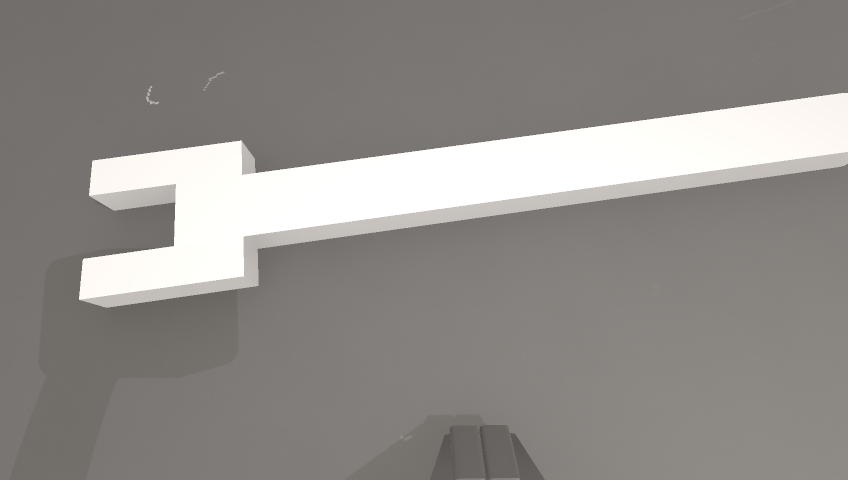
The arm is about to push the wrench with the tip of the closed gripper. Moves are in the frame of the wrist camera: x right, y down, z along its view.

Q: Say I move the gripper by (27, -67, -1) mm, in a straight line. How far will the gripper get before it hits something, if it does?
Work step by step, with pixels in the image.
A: Path of the gripper's tip: (478, 446) to (599, 150)
Height above the table: 6 mm to 28 mm
Nothing is in the way.
Answer: All the way
